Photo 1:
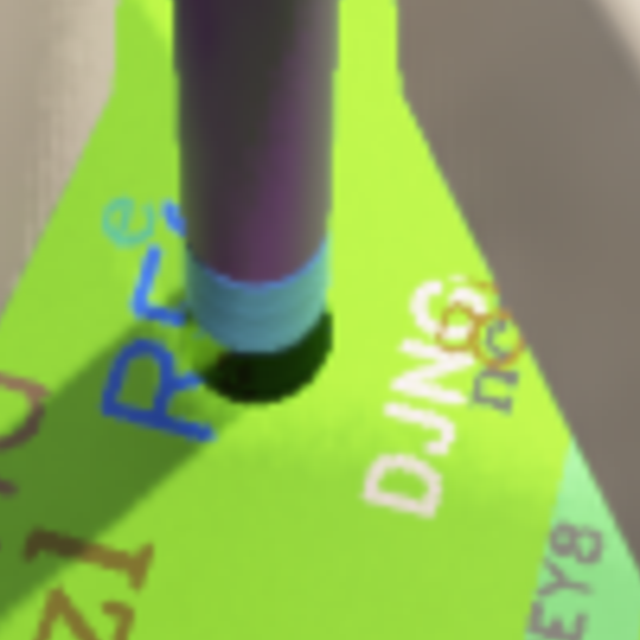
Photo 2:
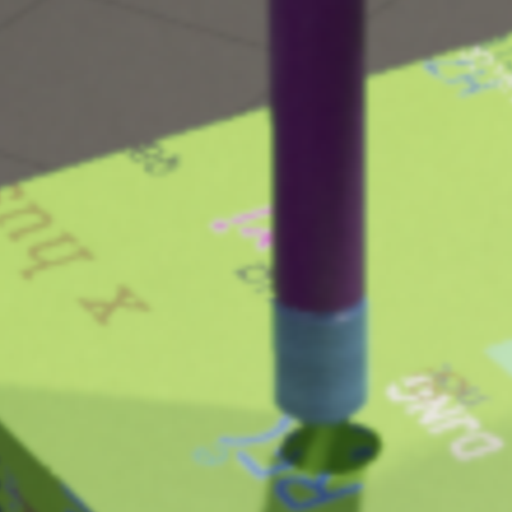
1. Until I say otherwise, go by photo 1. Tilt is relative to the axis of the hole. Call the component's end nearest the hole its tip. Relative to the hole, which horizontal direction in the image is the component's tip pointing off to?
Left

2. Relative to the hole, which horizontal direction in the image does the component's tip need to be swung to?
Right

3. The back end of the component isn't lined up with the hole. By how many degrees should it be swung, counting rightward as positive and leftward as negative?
-2°

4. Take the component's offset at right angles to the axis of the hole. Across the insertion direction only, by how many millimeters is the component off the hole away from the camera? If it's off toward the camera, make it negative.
+1.2 mm

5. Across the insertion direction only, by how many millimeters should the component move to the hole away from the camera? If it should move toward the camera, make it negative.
-1.2 mm

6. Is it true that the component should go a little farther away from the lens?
No
